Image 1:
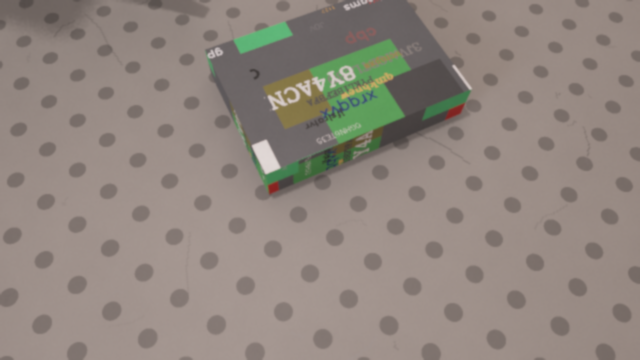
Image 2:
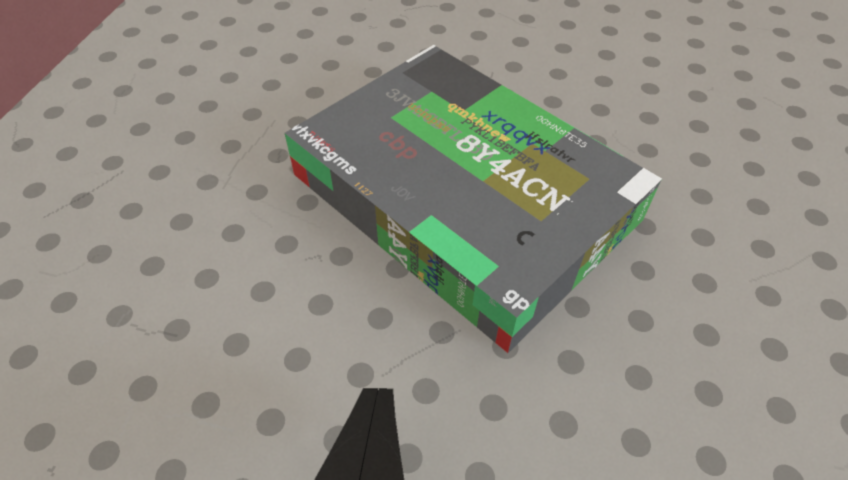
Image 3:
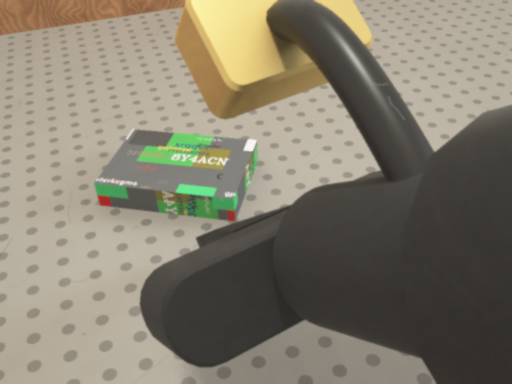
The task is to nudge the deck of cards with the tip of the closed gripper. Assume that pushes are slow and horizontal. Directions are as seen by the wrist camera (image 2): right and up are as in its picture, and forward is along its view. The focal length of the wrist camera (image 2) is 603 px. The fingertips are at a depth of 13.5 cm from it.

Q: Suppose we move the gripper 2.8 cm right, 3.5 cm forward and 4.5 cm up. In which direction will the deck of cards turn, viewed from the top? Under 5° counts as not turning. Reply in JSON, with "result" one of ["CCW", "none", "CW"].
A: {"result": "CCW"}

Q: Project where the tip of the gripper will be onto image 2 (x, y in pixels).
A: [487, 214]

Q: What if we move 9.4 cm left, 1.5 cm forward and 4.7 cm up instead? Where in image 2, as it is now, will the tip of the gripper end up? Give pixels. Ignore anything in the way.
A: [5, 202]
